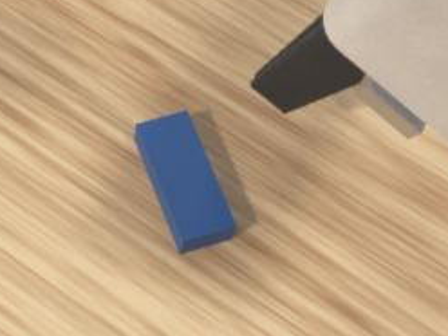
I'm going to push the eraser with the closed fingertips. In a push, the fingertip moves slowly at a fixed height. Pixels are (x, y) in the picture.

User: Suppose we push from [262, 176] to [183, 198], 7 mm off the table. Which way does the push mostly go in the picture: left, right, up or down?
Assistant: left

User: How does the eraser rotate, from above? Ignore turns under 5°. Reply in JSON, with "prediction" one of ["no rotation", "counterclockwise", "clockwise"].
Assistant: {"prediction": "clockwise"}
